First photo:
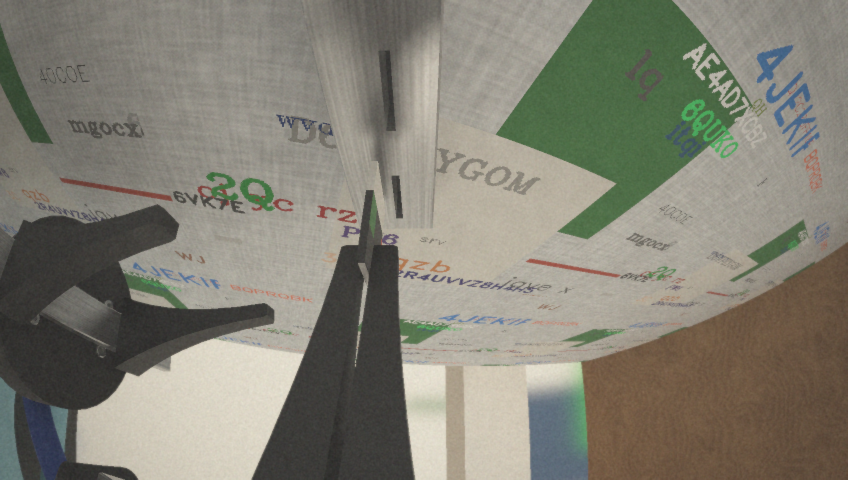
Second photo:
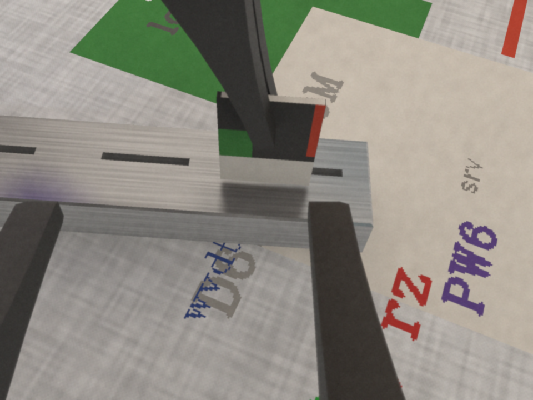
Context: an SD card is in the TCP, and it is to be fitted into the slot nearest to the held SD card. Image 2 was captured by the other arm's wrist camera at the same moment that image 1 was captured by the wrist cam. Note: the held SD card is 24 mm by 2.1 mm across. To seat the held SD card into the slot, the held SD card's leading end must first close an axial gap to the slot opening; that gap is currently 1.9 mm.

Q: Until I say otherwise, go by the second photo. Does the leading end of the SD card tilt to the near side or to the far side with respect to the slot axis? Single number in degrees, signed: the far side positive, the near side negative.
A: 1
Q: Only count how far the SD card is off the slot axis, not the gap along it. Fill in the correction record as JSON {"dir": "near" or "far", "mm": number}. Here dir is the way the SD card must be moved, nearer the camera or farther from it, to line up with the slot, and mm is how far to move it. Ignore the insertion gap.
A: {"dir": "far", "mm": 6}
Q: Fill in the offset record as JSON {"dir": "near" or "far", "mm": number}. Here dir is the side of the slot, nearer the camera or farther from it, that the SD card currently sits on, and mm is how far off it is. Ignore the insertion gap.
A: {"dir": "near", "mm": 6}
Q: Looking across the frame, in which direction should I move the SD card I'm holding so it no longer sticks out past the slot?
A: To the right.
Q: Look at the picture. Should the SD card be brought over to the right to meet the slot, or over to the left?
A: right
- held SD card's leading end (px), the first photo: [378, 186]
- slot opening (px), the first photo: [397, 199]
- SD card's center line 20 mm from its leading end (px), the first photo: [372, 241]
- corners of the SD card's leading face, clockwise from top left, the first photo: [370, 160], [377, 160], [385, 207], [379, 207]
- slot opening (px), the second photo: [298, 170]
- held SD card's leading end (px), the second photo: [264, 179]
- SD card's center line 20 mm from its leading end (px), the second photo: [268, 132]
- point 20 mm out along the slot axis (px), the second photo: [306, 122]
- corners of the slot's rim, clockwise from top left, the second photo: [255, 163], [342, 169], [342, 176], [255, 170]
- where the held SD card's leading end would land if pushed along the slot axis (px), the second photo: [264, 183]
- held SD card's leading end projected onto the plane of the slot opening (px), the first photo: [379, 181]
